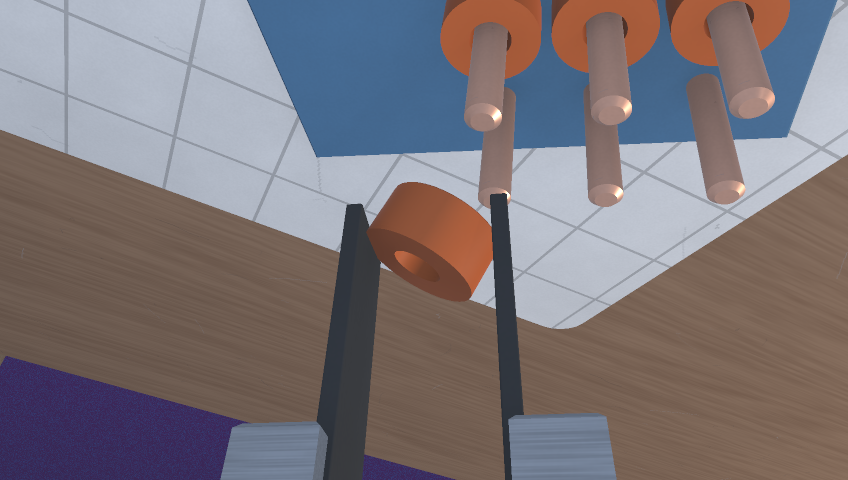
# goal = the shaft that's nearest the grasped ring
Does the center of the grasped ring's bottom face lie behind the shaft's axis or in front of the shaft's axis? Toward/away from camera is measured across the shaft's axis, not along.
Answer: behind
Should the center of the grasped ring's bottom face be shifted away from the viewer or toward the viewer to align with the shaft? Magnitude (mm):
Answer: 7.6 mm toward
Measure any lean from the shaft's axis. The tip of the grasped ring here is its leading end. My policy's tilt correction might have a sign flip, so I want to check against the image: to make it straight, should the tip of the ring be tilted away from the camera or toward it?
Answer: The tip should be tilted away from the camera.
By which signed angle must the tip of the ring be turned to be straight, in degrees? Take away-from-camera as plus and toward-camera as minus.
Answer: +12°
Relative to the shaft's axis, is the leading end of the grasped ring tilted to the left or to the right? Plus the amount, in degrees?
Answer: 23 degrees right
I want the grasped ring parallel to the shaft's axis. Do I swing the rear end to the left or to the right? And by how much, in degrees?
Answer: 23 degrees right
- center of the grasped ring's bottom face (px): (445, 220)
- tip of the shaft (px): (482, 122)
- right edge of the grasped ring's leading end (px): (498, 247)
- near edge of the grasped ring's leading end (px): (443, 189)
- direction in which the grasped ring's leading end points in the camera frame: [0.50, -0.79, 0.37]
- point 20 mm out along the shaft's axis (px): (475, 190)
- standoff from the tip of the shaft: 22.2 mm
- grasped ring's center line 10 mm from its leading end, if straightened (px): (440, 259)
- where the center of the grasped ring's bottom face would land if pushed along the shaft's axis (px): (455, 144)
